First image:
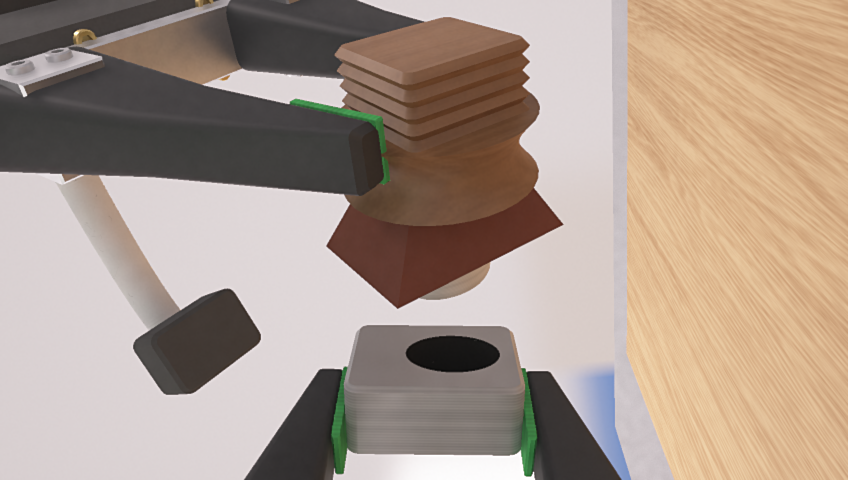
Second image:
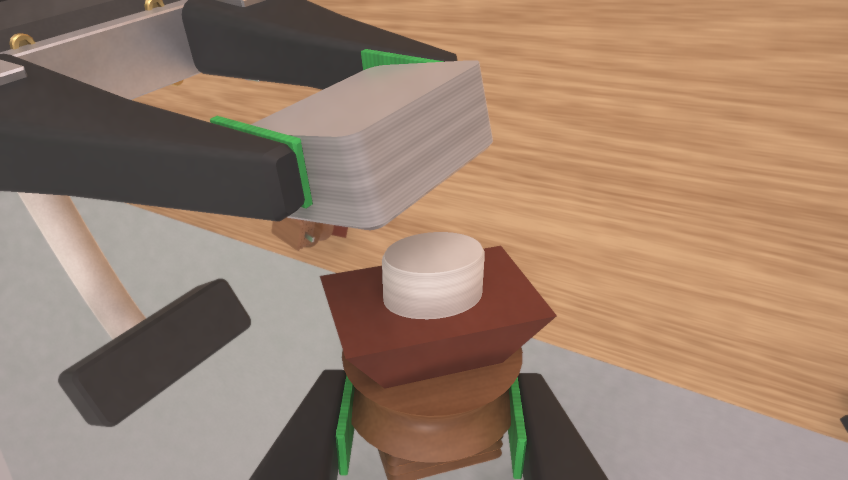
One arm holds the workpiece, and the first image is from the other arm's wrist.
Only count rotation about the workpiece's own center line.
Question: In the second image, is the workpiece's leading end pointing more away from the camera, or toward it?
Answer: Toward

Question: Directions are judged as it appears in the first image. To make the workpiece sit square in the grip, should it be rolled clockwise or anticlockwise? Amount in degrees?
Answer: Anticlockwise, 19°

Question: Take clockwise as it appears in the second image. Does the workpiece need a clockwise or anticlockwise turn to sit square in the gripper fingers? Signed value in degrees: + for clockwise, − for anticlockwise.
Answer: 19

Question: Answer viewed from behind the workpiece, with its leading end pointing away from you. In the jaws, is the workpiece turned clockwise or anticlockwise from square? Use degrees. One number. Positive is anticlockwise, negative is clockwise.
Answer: -19

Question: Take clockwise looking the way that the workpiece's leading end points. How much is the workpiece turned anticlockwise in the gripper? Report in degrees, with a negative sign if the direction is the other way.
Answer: -19
